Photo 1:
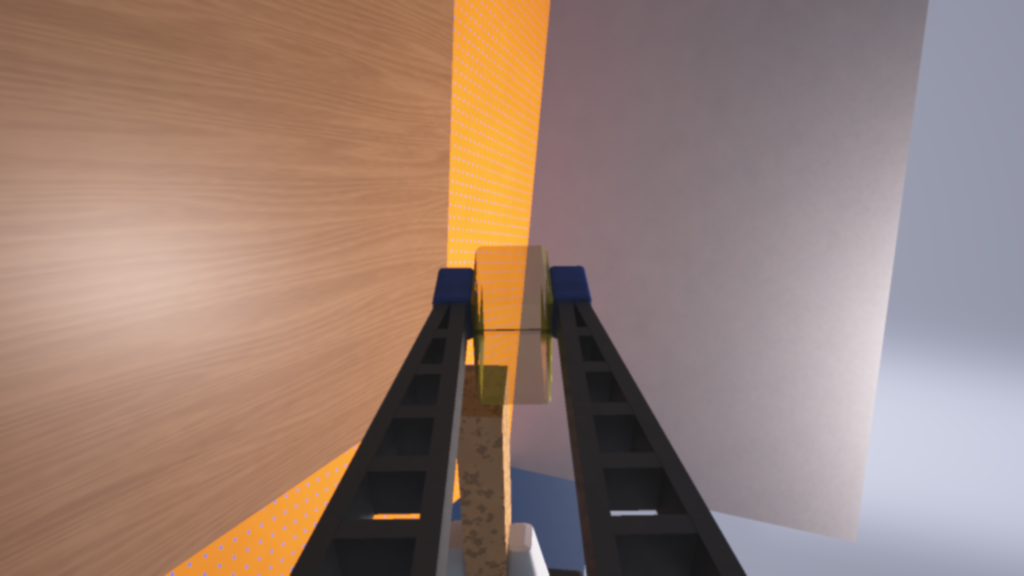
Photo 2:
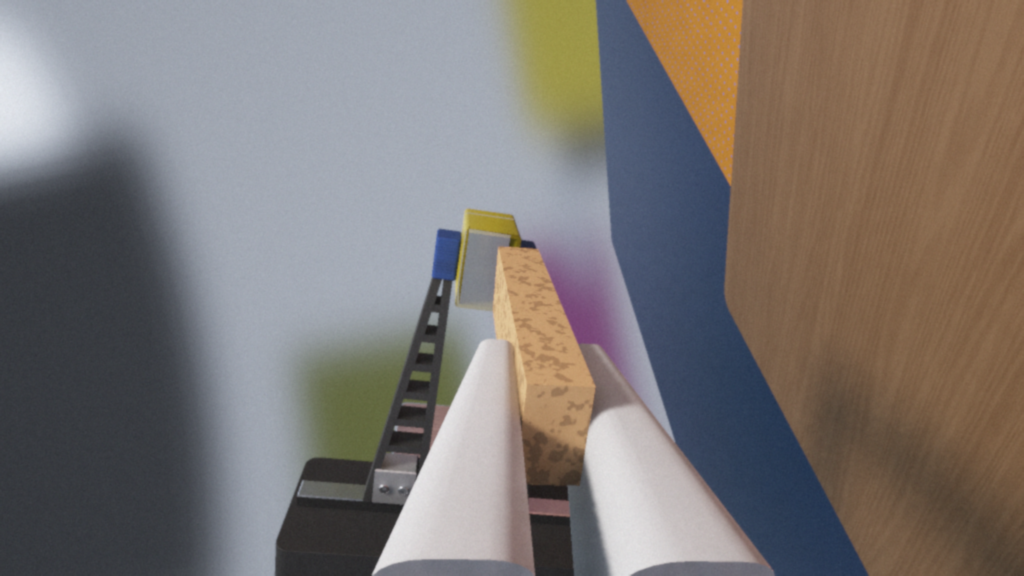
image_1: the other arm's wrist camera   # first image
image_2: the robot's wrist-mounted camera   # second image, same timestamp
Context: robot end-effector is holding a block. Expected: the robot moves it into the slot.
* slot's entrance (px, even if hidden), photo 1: (513, 369)
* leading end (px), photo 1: (482, 389)
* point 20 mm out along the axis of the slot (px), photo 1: (513, 425)
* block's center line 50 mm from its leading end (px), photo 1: (487, 512)
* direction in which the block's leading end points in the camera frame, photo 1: [-0.01, -0.86, -0.51]
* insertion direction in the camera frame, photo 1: [-0.01, -0.86, -0.51]
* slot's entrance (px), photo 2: (487, 272)
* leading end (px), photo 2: (515, 280)
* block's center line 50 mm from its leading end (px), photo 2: (531, 347)
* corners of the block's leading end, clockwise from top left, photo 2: (498, 246), (538, 249), (531, 312), (492, 310)
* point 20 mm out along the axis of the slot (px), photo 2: (490, 293)
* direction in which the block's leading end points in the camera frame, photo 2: [-0.09, -0.35, 0.93]
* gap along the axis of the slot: 7.3 mm
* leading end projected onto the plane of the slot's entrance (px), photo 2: (513, 273)
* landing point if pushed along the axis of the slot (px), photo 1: (481, 368)

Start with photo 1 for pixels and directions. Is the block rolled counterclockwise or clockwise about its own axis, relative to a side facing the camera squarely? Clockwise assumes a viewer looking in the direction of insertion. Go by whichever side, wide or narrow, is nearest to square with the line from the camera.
counterclockwise

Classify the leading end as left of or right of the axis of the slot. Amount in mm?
left, 8.6 mm

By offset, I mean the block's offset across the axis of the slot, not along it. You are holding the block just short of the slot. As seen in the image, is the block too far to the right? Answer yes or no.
No

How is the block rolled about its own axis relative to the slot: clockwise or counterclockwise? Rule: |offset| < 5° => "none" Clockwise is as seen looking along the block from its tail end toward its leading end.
none

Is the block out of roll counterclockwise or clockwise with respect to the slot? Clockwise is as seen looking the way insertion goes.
counterclockwise

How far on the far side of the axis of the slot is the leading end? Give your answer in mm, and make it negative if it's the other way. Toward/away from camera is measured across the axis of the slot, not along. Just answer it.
1.1

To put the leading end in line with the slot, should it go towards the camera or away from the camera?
towards
